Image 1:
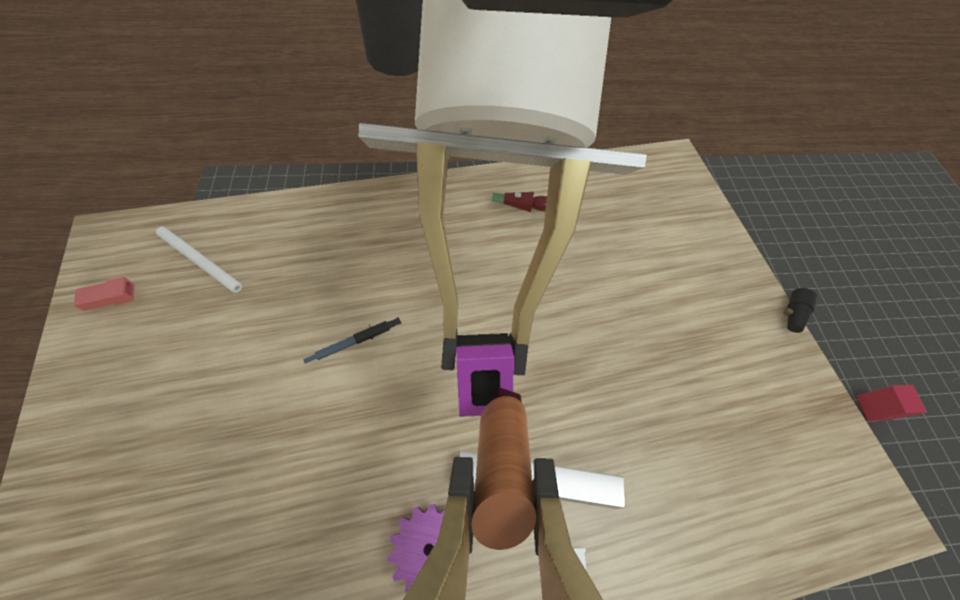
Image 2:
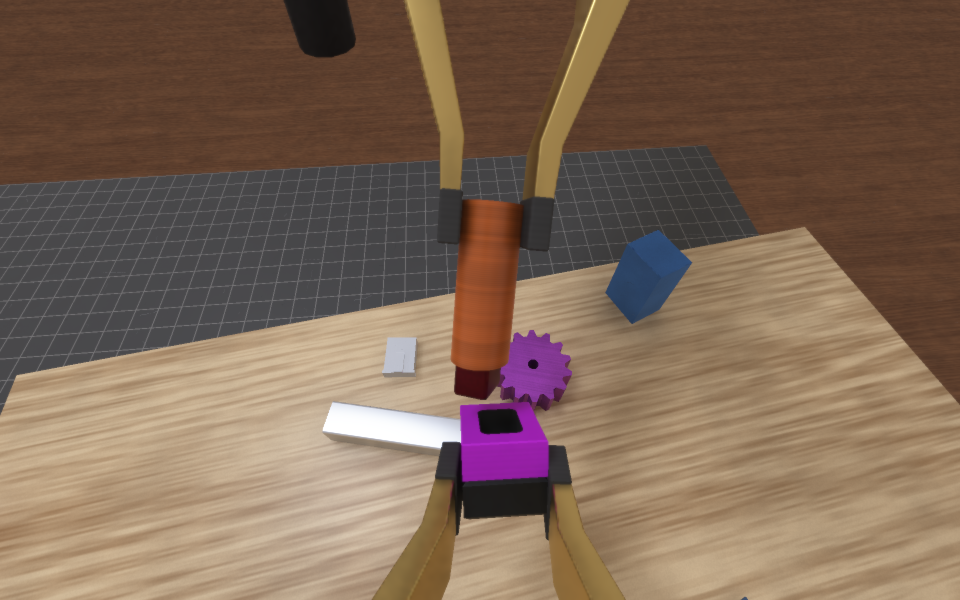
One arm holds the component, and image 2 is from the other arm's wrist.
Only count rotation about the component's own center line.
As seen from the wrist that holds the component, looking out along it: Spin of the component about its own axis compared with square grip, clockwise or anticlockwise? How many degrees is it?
Clockwise, 21 deg
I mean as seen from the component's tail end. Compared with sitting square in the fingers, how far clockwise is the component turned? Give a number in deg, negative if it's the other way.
21
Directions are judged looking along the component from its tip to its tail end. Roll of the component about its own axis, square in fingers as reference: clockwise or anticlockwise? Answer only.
Anticlockwise
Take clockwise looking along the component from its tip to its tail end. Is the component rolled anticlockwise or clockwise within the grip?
Anticlockwise
